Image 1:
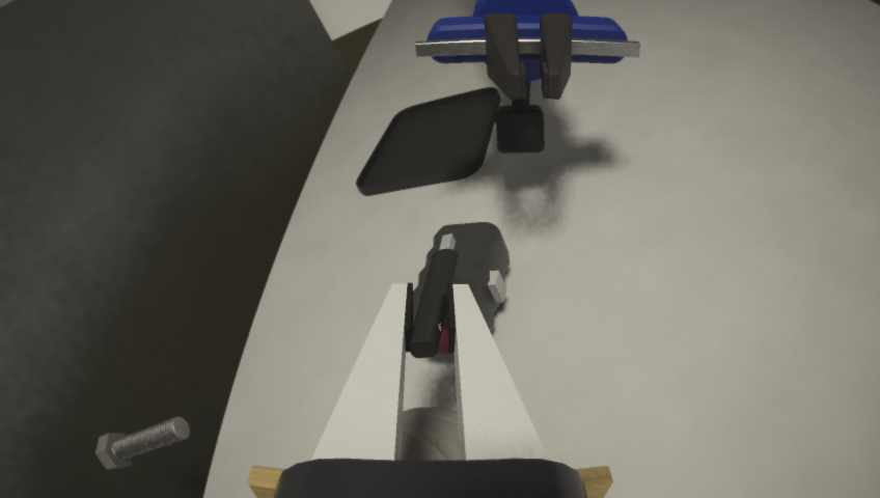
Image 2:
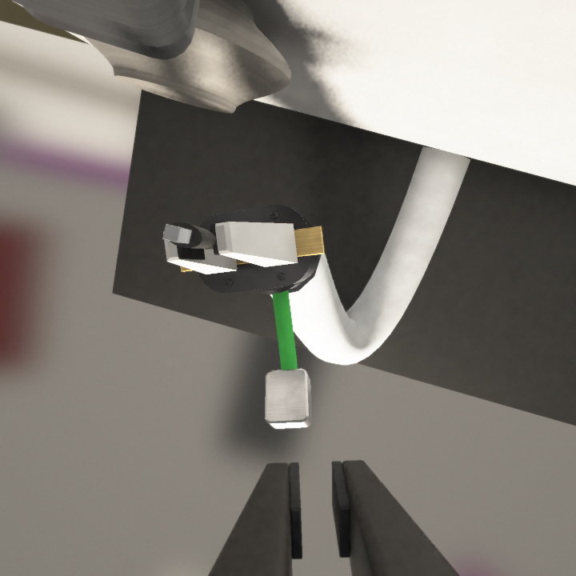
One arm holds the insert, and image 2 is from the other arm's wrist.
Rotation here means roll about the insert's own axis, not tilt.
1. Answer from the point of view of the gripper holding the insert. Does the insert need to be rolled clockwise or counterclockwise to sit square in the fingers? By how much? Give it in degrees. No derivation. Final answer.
clockwise, 22 degrees

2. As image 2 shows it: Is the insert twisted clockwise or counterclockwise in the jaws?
clockwise

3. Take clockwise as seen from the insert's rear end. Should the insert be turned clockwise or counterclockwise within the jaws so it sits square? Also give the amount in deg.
clockwise, 22 degrees

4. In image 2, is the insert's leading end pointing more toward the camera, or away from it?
toward
